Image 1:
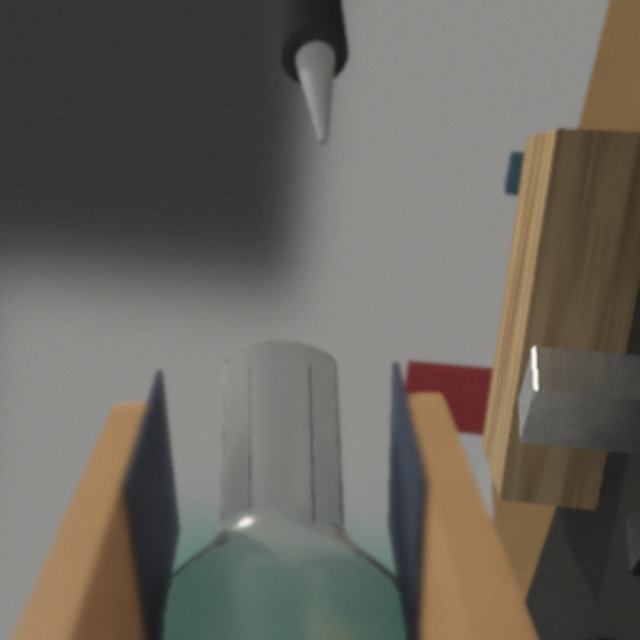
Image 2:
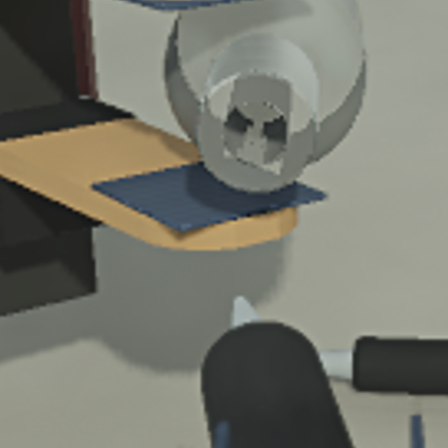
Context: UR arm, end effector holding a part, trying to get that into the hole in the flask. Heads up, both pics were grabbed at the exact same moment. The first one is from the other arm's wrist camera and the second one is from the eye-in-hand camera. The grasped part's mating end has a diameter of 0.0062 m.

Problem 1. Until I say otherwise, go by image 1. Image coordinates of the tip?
x=323, y=141
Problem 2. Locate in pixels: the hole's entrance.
x=280, y=369
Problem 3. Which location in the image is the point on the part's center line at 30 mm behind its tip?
x=311, y=27
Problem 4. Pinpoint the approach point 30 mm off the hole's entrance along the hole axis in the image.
x=278, y=190
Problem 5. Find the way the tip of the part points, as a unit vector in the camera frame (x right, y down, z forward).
[0.00, 0.82, -0.57]
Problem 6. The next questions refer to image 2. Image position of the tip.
x=240, y=301
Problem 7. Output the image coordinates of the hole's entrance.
x=255, y=134
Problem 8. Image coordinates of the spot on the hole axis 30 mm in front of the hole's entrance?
x=243, y=209
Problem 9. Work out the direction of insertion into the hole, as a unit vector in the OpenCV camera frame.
[0.02, -0.46, 0.89]
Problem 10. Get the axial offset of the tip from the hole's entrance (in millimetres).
39 mm
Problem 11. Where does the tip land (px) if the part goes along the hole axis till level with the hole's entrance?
x=256, y=189
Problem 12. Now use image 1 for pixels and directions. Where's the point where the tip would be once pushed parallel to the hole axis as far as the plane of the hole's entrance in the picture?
x=332, y=367
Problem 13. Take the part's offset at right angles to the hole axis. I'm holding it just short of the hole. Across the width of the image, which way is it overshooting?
To the right.
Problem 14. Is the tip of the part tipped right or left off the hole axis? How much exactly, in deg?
right, 2.1 deg
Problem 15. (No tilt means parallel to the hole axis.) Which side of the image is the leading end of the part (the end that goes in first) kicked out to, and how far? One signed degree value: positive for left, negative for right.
-2.1°
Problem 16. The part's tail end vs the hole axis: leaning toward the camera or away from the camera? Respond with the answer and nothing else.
away
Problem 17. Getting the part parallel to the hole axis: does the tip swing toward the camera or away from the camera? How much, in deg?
away, 8.1 deg
